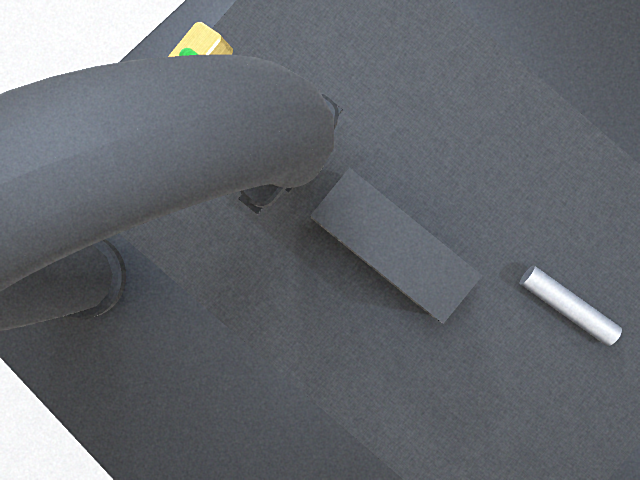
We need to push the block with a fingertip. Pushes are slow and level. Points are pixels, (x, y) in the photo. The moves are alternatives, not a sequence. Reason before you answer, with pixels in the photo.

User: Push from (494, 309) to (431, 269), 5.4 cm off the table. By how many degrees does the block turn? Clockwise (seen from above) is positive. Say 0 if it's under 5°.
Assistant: Center of mass: (392, 245)
Looking along the push, its line passes 0.1 cm right of the center of mass.
That leaves almost no lever to turn it.
Answer: 0

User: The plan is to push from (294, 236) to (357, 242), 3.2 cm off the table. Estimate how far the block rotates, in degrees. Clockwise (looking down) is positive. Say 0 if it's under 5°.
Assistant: Center of mass: (392, 245)
Looking along the push, its line passes 0.1 cm right of the center of mass.
The fingertip meets that side 56° from head-on, so it slides along it, and the force ends up left of the center of mass.
That turns it clockwise.
Answer: 15

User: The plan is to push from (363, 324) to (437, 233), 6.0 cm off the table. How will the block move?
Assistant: Center of mass: (392, 245)
Looking along the push, its line passes 2.5 cm right of the center of mass.
Pushing on the right turns it counterclockwise.
Answer: It slides, and turns counterclockwise by about 45° (seen from above).
